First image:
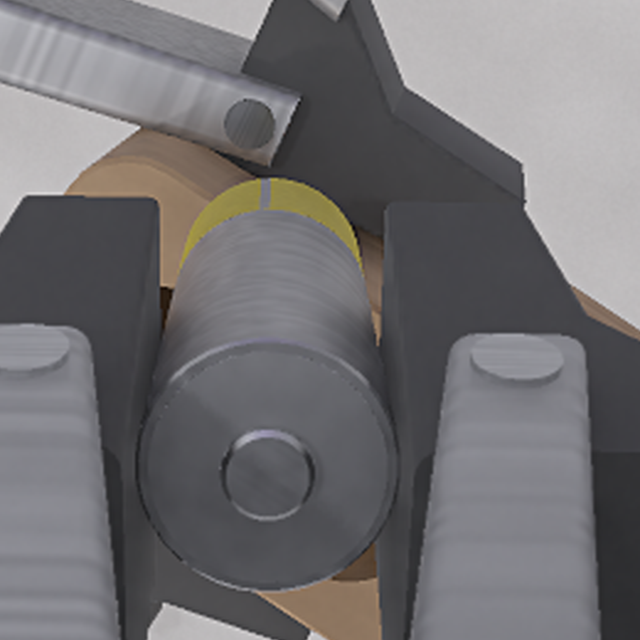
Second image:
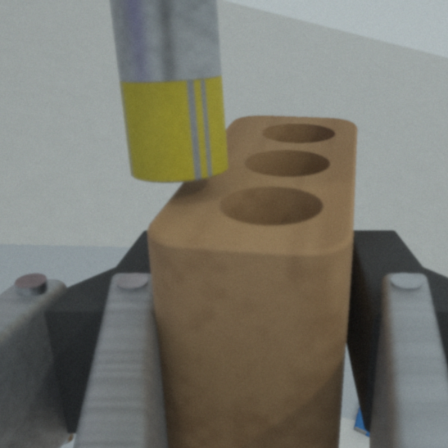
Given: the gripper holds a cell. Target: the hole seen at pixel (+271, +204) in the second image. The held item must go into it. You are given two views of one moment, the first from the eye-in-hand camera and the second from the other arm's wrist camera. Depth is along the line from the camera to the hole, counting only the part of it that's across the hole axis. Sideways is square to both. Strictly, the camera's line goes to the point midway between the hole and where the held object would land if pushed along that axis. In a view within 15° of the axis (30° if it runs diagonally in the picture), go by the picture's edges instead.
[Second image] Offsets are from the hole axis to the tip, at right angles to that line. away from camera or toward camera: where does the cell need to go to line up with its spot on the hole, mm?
toward camera, 6.2 mm

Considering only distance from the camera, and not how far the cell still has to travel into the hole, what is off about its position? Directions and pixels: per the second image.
It is too far from the camera

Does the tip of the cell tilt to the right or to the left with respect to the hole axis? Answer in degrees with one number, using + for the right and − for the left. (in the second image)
2

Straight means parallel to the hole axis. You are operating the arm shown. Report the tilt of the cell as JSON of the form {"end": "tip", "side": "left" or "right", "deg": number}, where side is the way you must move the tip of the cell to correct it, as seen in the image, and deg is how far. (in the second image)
{"end": "tip", "side": "left", "deg": 2}

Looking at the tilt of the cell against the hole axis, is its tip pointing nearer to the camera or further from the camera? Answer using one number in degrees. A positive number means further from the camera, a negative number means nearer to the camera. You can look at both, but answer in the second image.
-6

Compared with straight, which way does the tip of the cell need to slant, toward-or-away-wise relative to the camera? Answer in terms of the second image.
Away from the camera

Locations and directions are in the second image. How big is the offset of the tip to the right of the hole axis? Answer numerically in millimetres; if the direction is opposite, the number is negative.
-13.0

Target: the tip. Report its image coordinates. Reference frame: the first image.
[271, 264]

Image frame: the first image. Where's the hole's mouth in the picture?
[154, 371]

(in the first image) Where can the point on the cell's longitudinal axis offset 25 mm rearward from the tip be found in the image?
[270, 346]

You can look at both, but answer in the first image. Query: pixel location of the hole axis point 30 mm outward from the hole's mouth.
[74, 491]

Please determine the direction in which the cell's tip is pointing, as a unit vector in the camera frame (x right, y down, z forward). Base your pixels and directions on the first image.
[0.01, -0.19, 0.98]

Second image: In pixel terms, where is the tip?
[180, 172]

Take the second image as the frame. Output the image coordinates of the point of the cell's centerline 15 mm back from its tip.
[170, 67]

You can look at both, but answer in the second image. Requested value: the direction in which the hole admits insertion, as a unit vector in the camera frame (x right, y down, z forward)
[0.00, 0.91, 0.42]

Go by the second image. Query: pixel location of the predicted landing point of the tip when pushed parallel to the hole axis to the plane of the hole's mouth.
[181, 191]

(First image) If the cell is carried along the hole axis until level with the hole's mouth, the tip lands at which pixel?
[275, 256]
